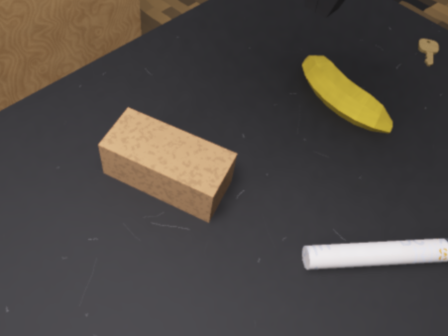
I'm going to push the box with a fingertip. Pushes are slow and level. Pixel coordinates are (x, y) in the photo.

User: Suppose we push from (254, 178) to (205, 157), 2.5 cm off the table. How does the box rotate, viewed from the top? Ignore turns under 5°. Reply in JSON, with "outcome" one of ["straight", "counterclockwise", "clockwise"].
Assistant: {"outcome": "counterclockwise"}
